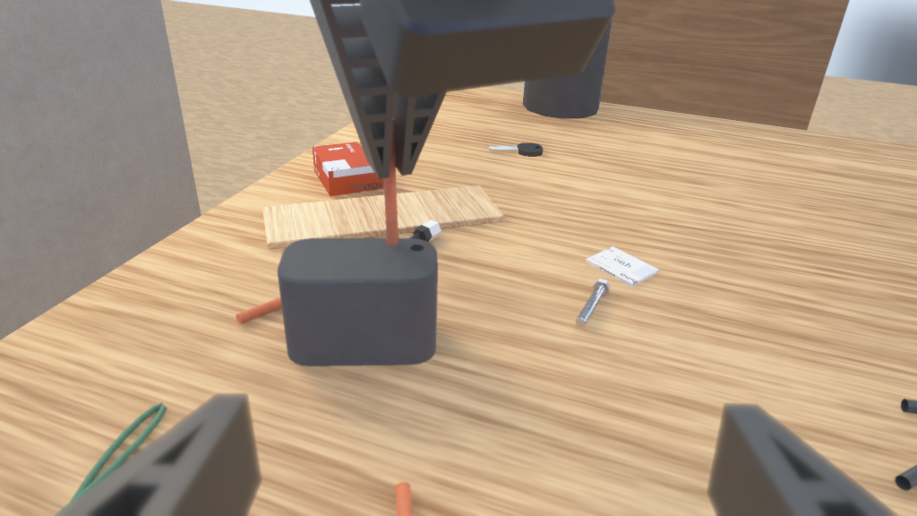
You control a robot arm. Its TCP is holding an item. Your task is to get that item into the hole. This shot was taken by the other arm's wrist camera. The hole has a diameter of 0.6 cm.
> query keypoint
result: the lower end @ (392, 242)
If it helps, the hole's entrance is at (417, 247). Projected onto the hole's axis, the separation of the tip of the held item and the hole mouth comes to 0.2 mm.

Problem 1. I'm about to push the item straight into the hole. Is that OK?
No. Move the item 10.6 mm right and 4.2 mm towards the camera. Then guide it straight in.
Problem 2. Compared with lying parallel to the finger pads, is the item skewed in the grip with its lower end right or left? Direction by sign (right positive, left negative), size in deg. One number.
+2
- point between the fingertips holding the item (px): (389, 167)
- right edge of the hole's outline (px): (424, 247)
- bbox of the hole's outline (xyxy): [410, 244, 423, 251]
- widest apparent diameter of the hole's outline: 14 px
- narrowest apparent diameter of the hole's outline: 7 px
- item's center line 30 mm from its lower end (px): (389, 180)
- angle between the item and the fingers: 9°
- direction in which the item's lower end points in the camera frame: [-0.01, 0.85, 0.52]
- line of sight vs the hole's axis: 60°
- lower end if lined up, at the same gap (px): (417, 247)
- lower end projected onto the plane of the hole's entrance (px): (392, 243)
